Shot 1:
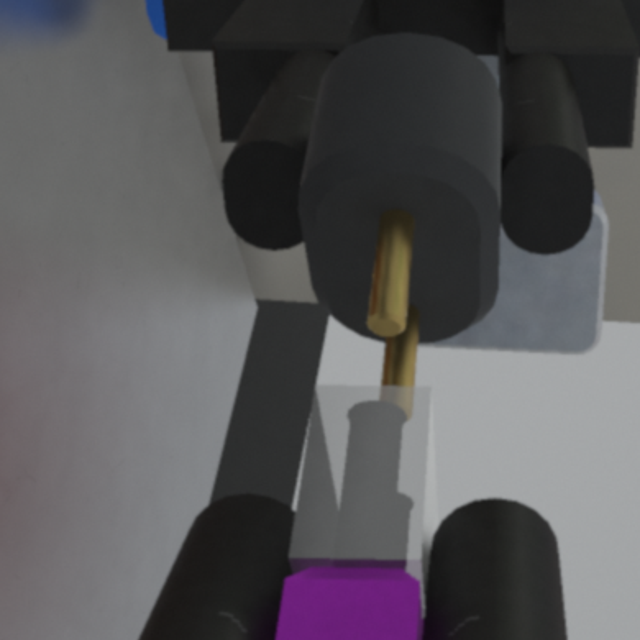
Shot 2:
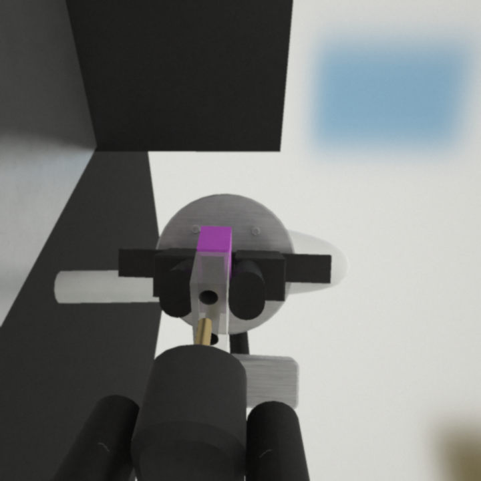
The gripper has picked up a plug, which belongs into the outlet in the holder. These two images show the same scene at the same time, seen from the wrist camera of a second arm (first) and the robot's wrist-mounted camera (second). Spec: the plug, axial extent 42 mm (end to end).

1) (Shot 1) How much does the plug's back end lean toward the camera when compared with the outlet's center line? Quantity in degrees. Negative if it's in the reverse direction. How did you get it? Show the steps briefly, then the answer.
Tip at x=390, y=375
30 mm back along its center line: x=408, y=190
If it were straight, that would be at x=408, y=190
The difference has a component of 0.0 px toward the camera
At about 4.85 px/mm, that's 0.0 / 4.85 = 0.0 mm
Its back end leans asin(0.0 / 30) = 0° that way
Final answer: 0
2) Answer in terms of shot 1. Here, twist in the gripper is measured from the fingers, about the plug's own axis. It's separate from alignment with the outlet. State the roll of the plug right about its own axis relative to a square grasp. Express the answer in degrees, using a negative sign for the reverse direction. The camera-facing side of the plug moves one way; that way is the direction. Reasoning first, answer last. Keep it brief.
Across its tip, its midline runs from x=373, y=374 to x=408, y=375
Square in the fingers, that would run from x=373, y=374 to x=408, y=375
So it's rolled about 0°
Final answer: 0
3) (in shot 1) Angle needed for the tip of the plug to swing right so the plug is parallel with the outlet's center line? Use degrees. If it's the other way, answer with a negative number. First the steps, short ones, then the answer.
Tip at x=390, y=375
30 mm back along its center line: x=408, y=190
If it were straight, that would be at x=408, y=190
The difference has a component of 0.0 px right
At about 7.13 px/mm, that's 0.0 / 7.13 = 0.0 mm
Its back end leans asin(0.0 / 30) = 0° that way
Final answer: 0
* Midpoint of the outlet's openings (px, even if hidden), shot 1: x=382, y=462
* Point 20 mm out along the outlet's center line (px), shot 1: x=396, y=314
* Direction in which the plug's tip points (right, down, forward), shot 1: [-0.01, 0.68, -0.73]
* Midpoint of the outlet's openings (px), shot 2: x=209, y=319
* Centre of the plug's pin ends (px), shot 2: x=206, y=344
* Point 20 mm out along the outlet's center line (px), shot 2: x=203, y=366
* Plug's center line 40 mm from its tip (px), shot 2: x=189, y=473
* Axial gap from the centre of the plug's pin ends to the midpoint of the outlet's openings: 11.2 mm
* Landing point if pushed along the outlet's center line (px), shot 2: x=209, y=319
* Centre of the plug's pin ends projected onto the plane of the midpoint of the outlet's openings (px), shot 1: x=382, y=462
